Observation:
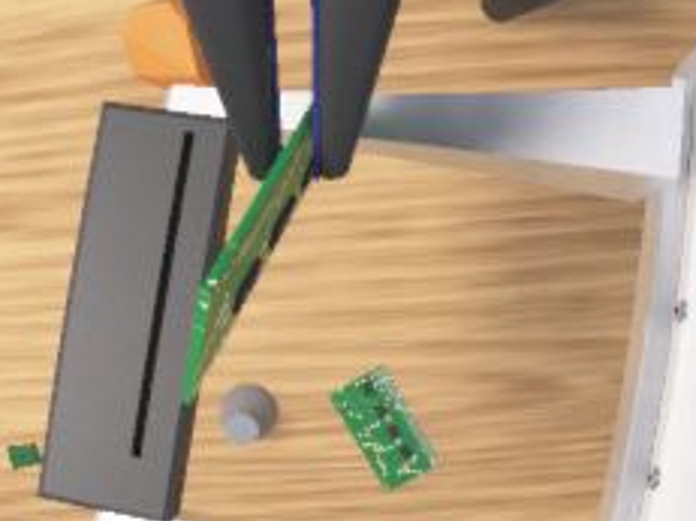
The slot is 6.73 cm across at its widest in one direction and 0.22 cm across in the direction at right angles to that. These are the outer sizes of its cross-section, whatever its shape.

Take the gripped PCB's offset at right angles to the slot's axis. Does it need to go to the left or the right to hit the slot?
left
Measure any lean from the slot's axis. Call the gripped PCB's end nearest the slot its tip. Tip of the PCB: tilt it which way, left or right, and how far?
11.0° to the right
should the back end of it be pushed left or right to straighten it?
left
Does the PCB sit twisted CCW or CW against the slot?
It sits twisted 16.2° CW.
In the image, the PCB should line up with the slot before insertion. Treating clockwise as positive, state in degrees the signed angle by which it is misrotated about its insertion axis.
+16.2°
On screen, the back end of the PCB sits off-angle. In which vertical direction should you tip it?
Down
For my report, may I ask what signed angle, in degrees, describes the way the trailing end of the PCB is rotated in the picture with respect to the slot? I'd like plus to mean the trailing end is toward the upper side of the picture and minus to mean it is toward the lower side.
+29.3°
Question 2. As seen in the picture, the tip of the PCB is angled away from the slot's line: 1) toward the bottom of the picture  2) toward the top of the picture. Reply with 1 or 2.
1
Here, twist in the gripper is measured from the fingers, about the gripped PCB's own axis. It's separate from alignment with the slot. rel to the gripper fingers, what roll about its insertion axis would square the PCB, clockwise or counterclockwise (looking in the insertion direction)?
counterclockwise
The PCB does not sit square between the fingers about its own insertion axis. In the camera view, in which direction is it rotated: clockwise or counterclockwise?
Clockwise
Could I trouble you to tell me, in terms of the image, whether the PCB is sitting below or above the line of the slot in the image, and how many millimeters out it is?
Above, 7 mm
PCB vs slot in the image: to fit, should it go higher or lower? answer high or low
low
